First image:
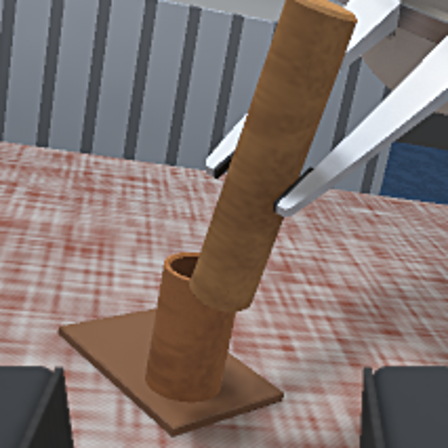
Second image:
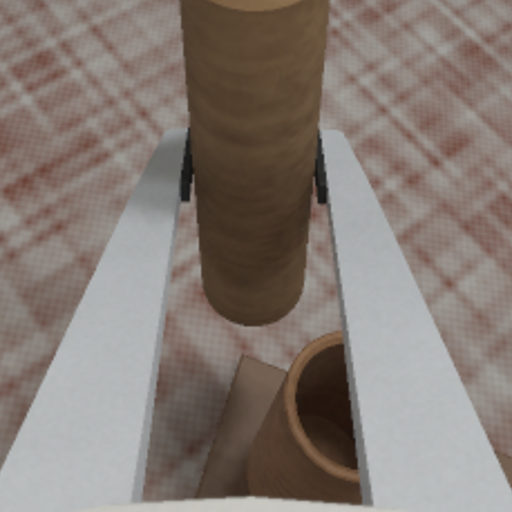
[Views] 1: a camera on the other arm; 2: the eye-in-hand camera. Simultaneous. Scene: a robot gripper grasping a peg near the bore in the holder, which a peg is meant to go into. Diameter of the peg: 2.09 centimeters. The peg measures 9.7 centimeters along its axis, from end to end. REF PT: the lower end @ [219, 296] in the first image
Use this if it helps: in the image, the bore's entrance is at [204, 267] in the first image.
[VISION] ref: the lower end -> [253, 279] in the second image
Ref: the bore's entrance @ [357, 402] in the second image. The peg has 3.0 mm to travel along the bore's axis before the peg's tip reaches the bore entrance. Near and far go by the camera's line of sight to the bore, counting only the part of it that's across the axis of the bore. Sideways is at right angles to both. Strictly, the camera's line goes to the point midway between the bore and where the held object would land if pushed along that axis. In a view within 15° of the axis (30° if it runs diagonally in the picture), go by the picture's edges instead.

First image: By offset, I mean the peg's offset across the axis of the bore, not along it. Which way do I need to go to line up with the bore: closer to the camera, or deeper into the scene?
Deeper into the scene.

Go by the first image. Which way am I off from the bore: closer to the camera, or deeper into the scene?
Closer to the camera.

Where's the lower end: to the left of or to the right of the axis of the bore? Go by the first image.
Right

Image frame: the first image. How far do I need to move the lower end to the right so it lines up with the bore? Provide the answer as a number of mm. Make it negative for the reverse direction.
-7.0

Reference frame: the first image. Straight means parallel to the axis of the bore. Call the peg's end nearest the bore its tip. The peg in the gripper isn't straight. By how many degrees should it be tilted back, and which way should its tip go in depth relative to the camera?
5°, tip toward the camera

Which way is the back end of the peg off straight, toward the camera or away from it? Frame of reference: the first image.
Toward the camera, by 5°.

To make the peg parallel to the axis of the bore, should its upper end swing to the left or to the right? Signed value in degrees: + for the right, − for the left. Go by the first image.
-8

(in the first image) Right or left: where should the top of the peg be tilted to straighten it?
left
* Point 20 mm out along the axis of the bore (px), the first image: [213, 214]
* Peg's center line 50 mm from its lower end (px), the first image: [269, 156]
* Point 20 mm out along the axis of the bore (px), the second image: [383, 363]
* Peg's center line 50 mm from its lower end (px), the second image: [253, 144]
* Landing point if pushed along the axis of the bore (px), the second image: [250, 286]
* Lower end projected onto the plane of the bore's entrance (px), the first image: [218, 304]
